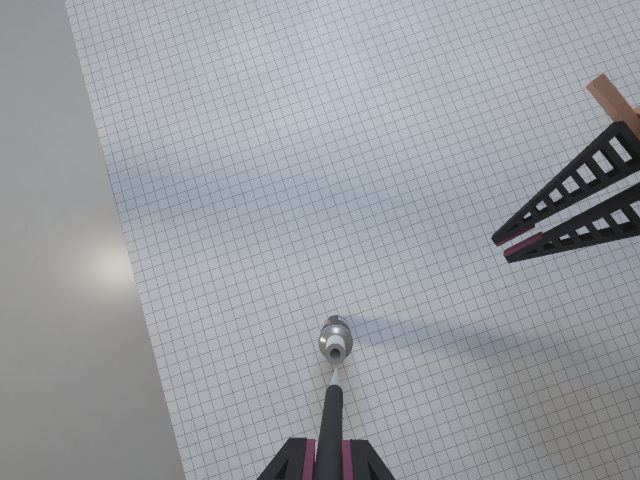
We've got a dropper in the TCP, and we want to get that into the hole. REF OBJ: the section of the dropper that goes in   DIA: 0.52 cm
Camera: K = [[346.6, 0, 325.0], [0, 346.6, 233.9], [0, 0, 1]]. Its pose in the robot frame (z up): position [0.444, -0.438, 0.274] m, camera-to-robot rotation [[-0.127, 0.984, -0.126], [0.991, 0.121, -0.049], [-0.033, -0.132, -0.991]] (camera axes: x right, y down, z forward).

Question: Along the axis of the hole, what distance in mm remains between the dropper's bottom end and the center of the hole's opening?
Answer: Hard to tell from nearly end-on: roughly 31 to 53 mm. A look from the side would help.
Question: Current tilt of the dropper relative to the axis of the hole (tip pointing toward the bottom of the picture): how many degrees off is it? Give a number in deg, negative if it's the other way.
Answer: -2
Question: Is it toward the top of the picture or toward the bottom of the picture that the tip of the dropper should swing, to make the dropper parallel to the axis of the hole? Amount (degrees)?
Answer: Down, 2°
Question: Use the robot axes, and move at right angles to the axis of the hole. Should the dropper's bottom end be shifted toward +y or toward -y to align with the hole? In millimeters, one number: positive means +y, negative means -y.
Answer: -0.4
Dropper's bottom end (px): [336, 369]
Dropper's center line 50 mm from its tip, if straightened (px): [335, 408]
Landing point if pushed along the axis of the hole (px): [336, 351]
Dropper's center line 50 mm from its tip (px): [332, 414]
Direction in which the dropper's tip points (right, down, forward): [0.05, 0.10, 0.99]
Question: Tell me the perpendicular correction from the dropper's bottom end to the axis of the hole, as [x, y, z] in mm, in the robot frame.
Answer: [1.7, -0.4, 0.0]
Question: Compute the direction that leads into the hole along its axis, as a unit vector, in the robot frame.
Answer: [0.00, 0.00, -1.00]
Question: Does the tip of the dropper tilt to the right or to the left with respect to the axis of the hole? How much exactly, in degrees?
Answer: Right, 1°
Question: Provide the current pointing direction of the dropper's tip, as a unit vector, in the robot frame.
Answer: [-0.04, 0.02, -1.00]
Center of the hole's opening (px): [335, 354]
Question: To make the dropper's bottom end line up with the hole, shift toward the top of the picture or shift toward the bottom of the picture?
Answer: Down
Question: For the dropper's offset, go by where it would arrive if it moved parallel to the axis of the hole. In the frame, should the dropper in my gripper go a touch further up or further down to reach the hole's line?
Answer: down
